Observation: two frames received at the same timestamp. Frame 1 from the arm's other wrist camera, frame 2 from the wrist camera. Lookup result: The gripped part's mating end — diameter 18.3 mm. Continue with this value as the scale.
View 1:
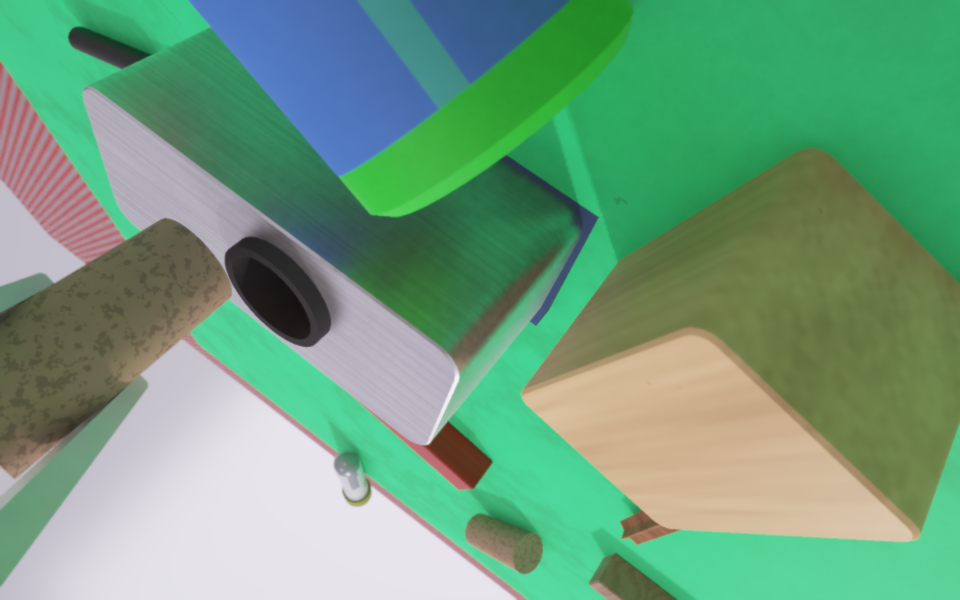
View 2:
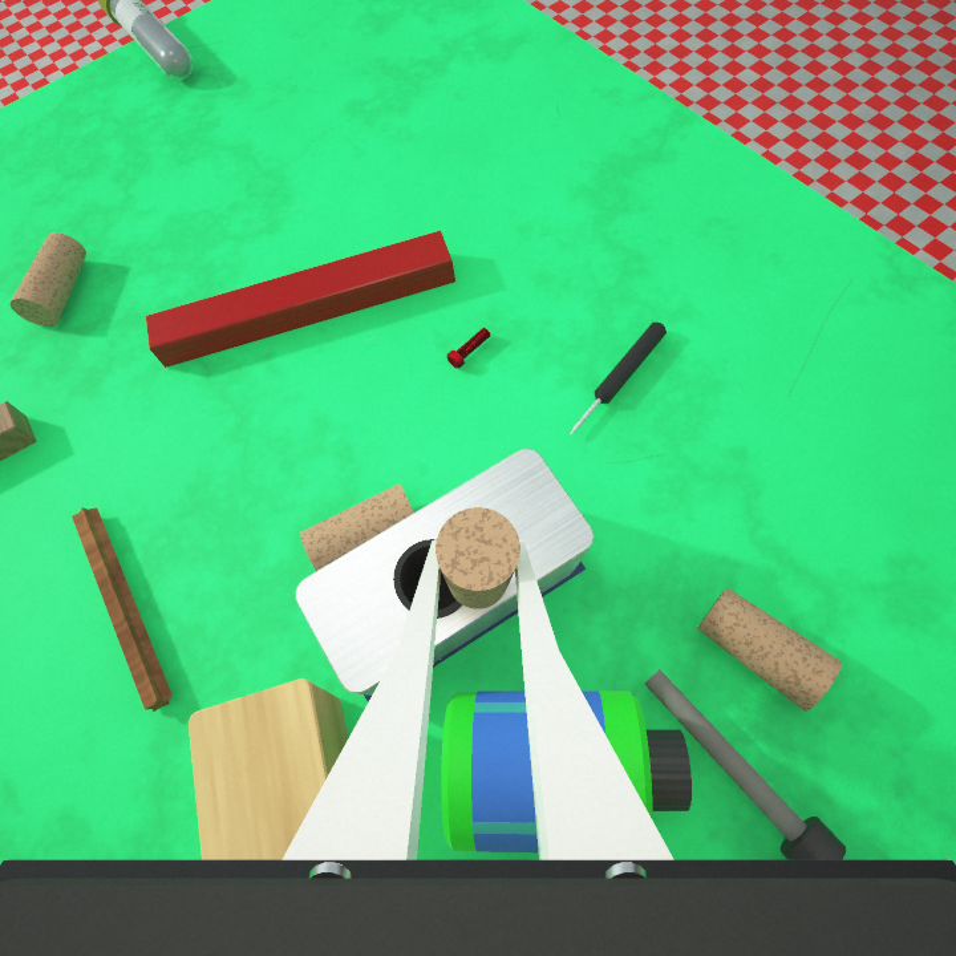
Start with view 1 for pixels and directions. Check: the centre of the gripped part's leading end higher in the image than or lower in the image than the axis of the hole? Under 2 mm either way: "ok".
higher
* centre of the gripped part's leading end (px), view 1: (195, 260)
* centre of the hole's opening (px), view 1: (270, 299)
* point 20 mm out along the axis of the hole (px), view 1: (182, 372)
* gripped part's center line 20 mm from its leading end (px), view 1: (89, 336)
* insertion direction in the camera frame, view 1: [0.56, -0.61, 0.57]
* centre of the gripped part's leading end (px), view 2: (477, 578)
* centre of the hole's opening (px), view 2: (432, 577)
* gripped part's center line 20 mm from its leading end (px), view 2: (477, 565)
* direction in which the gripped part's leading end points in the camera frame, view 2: [0.00, 0.31, 0.95]
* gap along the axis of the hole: 7 mm
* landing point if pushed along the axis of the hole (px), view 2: (477, 582)
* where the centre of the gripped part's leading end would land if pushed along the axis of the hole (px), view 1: (225, 238)
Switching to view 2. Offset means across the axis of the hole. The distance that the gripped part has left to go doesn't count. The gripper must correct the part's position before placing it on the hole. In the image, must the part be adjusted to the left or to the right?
To the left
